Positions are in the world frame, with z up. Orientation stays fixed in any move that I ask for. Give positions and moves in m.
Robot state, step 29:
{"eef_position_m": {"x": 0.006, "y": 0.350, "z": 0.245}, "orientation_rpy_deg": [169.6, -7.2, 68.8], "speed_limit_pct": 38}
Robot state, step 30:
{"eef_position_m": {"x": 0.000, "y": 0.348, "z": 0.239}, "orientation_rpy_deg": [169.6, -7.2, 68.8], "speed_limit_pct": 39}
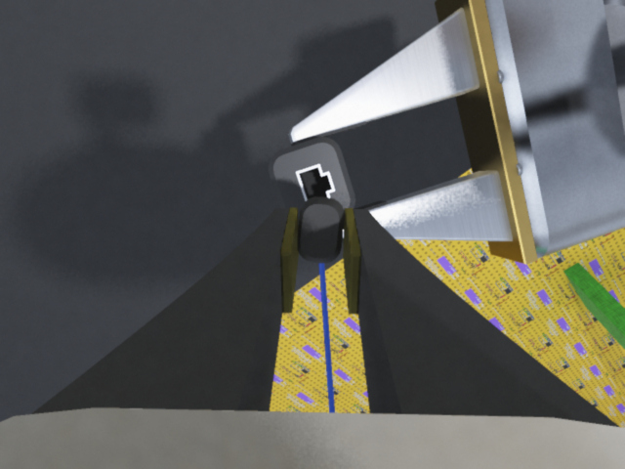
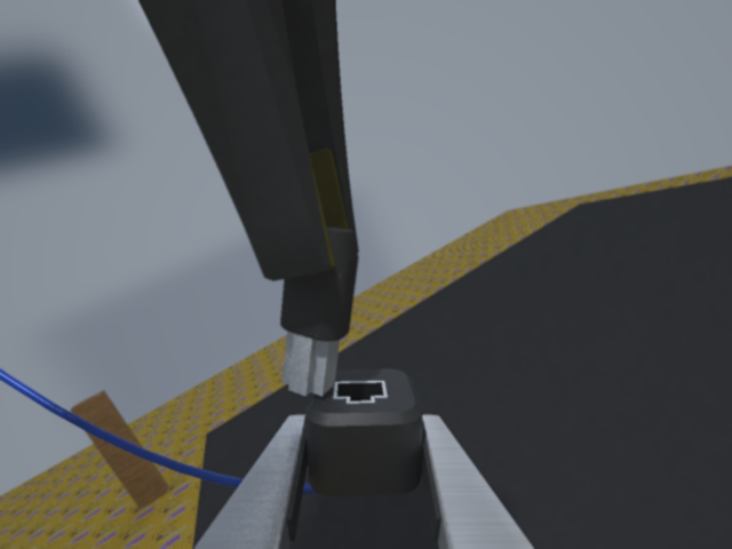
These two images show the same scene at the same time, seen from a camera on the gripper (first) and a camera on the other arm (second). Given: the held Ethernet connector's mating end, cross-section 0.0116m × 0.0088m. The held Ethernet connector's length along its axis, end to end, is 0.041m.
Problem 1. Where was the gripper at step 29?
{"x": 0.006, "y": 0.350, "z": 0.245}

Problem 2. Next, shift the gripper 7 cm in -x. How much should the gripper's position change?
{"x": -0.070, "y": 0.000, "z": 0.000}

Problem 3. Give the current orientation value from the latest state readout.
[169.6, -7.2, 68.8]
